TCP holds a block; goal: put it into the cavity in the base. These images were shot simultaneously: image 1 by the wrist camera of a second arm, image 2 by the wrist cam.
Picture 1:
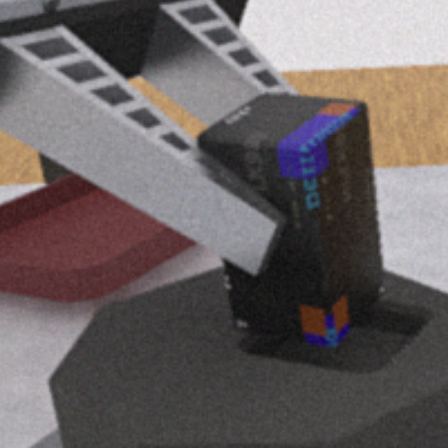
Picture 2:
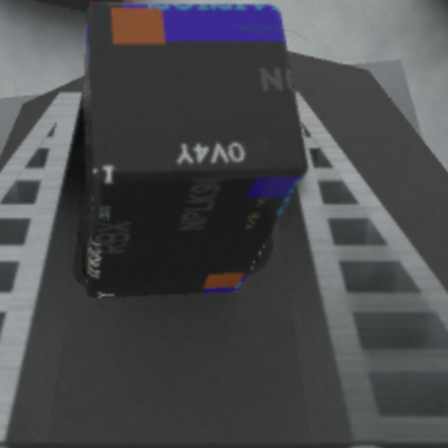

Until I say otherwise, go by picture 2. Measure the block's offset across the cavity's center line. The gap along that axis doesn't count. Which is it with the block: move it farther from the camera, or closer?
Move it farther from the camera, 9.2 mm.
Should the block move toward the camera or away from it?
away
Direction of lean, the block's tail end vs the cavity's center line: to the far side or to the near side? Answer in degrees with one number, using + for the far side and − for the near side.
+1
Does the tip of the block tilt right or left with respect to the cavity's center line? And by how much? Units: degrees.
left, 7°
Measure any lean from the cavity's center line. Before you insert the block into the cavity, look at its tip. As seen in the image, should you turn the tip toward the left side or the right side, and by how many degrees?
The right side, 7 degrees
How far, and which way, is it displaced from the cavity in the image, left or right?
1.5 mm left
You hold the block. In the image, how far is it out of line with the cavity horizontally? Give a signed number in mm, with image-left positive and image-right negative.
+1.5 mm
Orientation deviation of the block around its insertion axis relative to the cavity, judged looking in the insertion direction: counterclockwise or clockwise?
clockwise
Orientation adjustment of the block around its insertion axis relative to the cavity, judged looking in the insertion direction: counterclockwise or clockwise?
counterclockwise
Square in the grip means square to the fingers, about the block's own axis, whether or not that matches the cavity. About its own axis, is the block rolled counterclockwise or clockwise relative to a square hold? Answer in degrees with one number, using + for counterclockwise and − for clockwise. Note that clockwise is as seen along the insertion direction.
+5
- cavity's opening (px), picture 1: (338, 329)
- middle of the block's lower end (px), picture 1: (311, 310)
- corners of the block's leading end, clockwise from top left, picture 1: (237, 328), (292, 277), (383, 292), (333, 348)
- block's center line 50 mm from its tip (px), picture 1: (285, 136)
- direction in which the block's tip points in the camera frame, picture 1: [0.08, 0.81, 0.58]
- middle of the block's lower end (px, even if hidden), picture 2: (158, 224)
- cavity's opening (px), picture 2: (164, 190)
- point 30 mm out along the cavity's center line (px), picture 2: (162, 124)
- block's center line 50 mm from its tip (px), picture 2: (190, 99)
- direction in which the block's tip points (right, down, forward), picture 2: [-0.12, 0.46, 0.88]
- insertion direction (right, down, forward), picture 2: [0.00, 0.45, 0.89]
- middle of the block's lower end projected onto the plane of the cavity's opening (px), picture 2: (159, 229)
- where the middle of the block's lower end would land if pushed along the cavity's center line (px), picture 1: (312, 321)
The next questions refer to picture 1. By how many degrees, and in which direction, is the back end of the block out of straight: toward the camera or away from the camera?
6°, toward the camera
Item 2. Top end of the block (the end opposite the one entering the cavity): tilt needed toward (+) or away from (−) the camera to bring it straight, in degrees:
-6°
